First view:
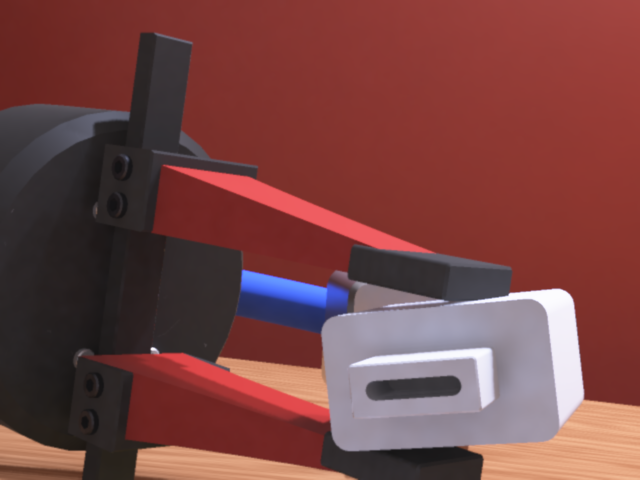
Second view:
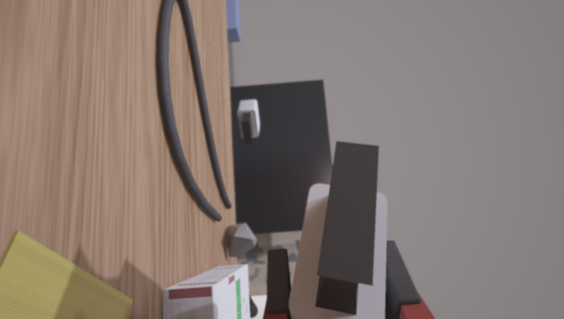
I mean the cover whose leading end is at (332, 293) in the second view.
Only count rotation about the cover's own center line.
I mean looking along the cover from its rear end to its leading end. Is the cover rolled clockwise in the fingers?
Yes

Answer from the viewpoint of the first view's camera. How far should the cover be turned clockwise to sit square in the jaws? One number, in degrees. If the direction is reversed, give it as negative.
15
